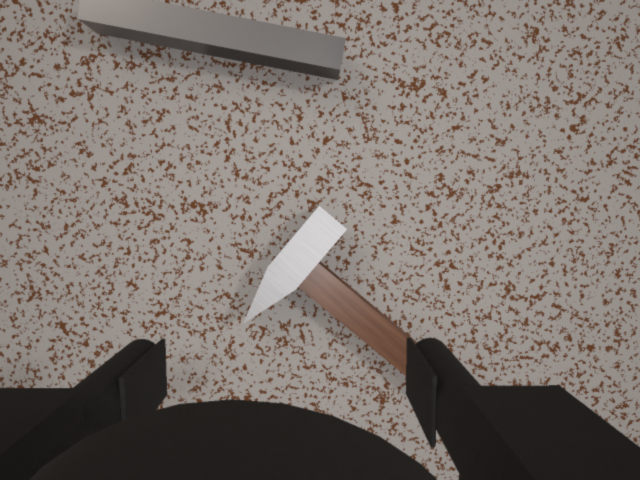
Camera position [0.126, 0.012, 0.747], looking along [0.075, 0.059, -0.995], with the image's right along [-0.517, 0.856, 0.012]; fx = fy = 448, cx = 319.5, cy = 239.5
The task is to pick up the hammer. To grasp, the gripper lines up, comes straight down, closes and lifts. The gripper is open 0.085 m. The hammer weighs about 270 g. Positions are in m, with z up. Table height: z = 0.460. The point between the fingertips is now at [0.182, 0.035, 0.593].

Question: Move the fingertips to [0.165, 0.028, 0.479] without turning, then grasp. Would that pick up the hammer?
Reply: Yes.

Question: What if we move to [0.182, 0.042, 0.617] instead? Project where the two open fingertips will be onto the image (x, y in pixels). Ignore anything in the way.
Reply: [160, 409] and [442, 407]

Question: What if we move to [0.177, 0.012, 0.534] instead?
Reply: [171, 289] and [347, 288]
